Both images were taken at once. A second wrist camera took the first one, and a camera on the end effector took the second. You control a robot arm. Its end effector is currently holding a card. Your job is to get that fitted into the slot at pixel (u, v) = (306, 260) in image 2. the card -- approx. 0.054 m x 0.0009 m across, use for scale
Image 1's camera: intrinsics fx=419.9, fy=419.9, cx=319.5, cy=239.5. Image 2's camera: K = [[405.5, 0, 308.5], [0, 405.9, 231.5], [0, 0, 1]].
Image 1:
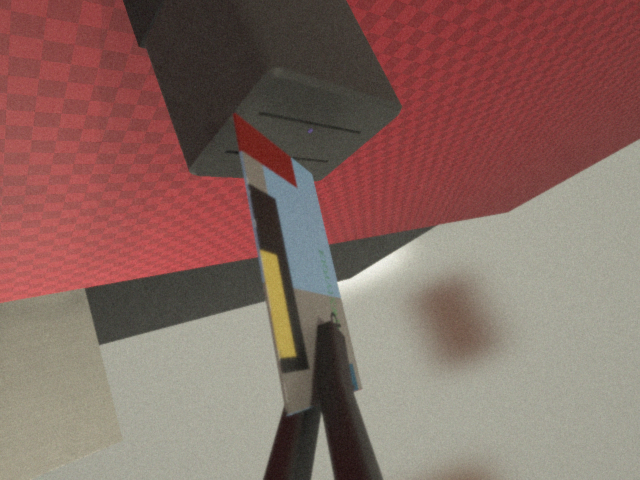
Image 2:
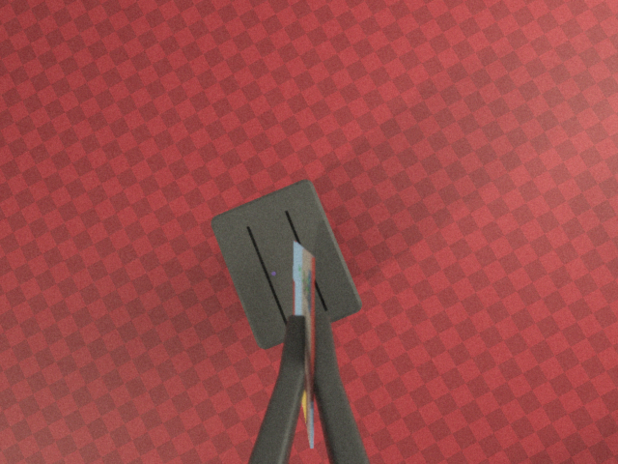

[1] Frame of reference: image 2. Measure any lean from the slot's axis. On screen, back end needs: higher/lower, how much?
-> Higher, 6°
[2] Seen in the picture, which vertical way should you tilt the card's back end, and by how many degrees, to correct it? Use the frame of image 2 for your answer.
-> Up, 6°
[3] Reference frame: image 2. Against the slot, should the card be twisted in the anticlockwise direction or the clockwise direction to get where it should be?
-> anticlockwise
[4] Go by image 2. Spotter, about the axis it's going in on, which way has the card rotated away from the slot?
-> Clockwise
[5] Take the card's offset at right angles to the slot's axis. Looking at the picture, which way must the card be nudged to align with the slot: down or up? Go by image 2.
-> Up
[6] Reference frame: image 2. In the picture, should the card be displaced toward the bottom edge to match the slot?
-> No
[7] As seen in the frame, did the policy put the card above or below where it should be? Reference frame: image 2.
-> Below
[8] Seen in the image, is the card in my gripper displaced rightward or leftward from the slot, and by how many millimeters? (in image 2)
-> Leftward, 5.6 mm
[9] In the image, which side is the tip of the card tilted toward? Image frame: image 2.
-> Left
